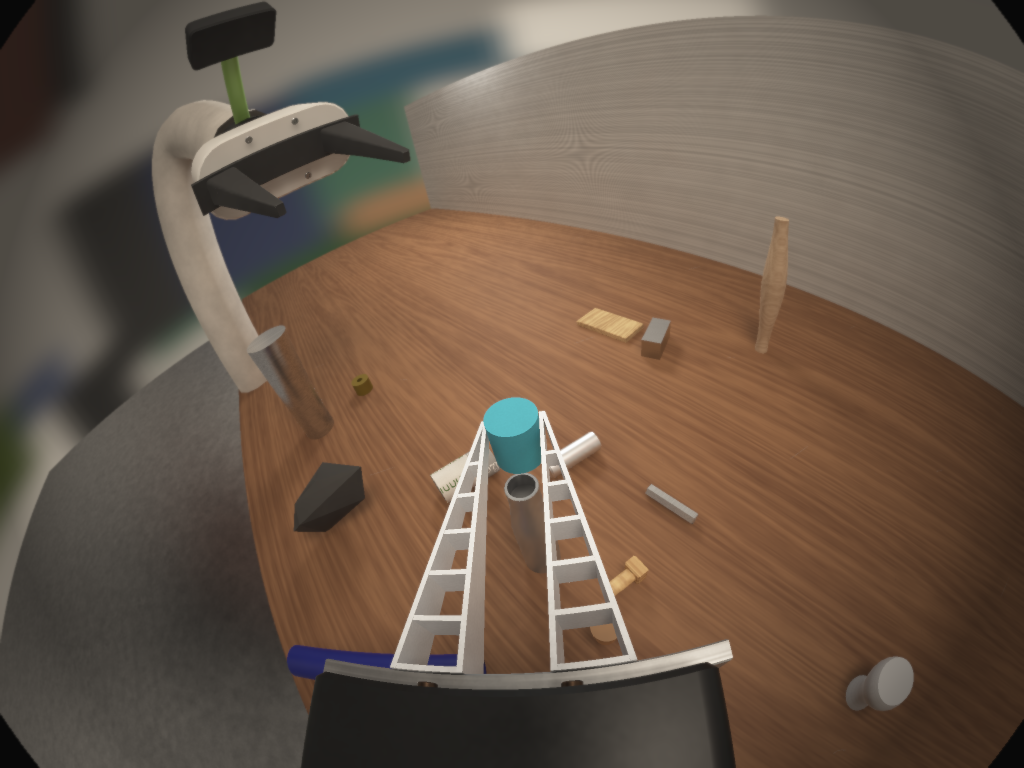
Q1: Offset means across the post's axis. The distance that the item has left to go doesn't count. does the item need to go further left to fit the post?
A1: yes
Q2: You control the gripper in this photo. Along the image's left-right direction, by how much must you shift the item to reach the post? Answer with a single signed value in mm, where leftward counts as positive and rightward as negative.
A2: +3.8 mm
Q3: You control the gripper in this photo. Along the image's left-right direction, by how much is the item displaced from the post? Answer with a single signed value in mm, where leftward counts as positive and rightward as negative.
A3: -3.8 mm
